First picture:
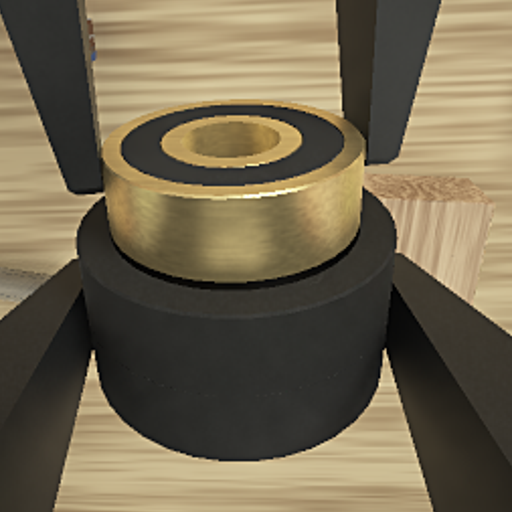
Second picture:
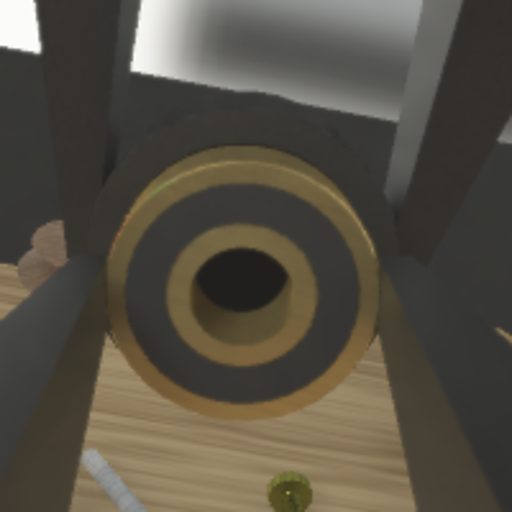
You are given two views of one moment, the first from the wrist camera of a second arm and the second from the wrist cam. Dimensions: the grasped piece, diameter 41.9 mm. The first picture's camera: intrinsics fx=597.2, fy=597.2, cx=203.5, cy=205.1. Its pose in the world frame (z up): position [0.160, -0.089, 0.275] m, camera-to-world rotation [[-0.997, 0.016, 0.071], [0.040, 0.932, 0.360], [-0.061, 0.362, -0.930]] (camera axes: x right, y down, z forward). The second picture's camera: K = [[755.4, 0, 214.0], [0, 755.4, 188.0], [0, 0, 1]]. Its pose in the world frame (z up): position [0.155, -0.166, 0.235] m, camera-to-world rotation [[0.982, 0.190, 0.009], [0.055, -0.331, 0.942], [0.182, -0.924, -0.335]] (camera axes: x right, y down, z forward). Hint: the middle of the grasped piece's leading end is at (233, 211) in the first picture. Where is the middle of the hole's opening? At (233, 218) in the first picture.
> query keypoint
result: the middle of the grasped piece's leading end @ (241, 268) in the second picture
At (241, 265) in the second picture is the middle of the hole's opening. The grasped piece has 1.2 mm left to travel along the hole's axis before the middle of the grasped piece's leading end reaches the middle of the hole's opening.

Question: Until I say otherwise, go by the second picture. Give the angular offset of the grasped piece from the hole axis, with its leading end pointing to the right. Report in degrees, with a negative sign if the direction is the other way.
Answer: 0
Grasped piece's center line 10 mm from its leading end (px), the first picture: (231, 157)
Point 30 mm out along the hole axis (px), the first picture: (228, 40)
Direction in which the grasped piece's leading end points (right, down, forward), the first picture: [0.05, 0.89, 0.46]
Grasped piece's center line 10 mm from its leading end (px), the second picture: (241, 289)
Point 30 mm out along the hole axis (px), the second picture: (241, 339)
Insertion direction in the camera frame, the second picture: [0.03, -0.23, 0.97]
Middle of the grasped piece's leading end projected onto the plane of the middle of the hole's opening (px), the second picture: (241, 265)
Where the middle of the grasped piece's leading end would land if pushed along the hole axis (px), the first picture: (233, 218)
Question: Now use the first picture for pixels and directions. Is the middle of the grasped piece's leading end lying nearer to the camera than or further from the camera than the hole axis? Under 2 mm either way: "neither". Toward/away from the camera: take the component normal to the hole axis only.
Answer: neither
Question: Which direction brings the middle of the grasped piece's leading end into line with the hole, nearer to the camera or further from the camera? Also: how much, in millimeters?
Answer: 0 mm
